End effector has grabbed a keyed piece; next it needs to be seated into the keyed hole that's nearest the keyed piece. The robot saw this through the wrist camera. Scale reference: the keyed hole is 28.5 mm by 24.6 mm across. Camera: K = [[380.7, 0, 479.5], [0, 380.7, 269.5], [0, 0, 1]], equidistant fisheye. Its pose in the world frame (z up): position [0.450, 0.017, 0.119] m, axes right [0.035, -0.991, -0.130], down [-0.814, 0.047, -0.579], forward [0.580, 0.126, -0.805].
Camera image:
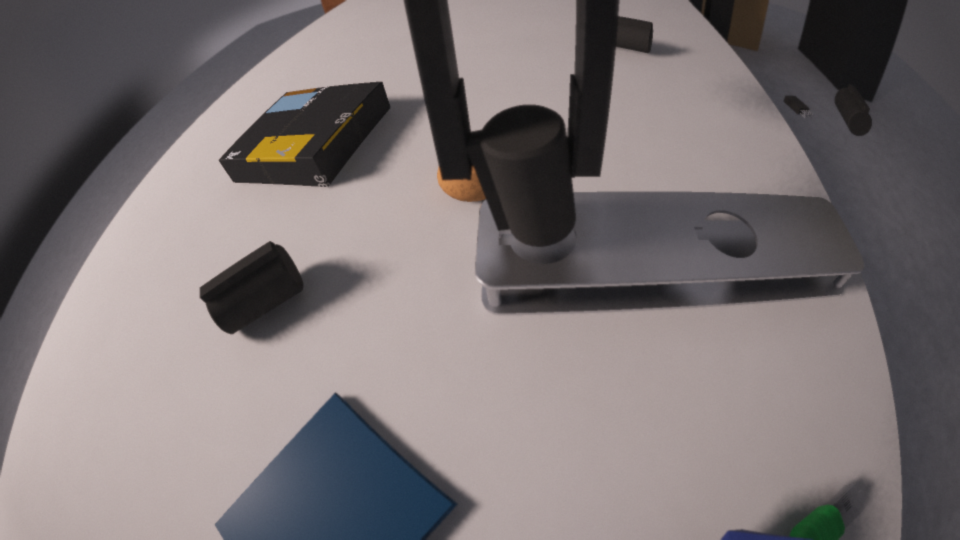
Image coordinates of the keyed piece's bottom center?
(542, 220)
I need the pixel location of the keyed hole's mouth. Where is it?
(543, 236)
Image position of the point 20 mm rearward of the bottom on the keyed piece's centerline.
(534, 182)
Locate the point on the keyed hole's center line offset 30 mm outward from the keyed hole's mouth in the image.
(542, 173)
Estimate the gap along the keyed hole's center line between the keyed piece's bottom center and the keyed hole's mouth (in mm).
4.9
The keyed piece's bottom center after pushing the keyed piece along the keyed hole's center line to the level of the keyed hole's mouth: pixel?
(542, 229)
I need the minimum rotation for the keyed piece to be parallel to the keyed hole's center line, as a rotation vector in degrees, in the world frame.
[8, 4, 0]
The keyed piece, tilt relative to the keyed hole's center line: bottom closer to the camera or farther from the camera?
Farther
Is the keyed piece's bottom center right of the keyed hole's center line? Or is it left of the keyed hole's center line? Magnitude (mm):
0.2 mm left
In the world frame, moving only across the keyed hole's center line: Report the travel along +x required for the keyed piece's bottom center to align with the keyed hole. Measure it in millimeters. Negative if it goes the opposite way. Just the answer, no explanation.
-3.4
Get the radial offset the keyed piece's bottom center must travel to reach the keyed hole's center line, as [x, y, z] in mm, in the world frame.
[-3.4, 0.1, 0.0]
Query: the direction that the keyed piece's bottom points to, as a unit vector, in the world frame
[0.07, -0.13, -0.99]
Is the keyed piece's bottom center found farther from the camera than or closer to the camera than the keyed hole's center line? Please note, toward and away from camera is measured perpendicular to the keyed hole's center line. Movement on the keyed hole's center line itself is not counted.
Farther
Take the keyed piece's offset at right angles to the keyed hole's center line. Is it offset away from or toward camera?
Away
